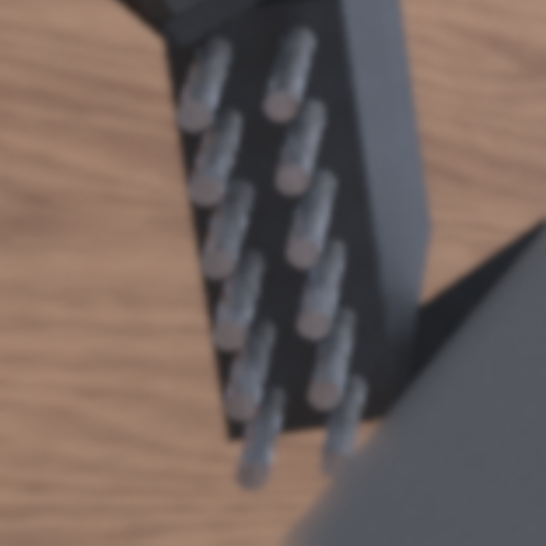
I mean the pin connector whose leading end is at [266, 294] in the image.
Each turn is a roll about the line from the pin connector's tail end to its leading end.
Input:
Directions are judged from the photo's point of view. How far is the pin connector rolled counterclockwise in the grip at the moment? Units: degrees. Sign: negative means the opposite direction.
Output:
-20
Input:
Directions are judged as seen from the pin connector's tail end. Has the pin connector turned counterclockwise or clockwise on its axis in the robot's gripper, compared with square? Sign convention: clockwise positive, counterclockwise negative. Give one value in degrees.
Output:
-20
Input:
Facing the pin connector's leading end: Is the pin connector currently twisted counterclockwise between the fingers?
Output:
no
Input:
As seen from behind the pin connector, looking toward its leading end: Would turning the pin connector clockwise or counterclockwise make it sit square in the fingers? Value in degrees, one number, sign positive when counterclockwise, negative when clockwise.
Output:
-20
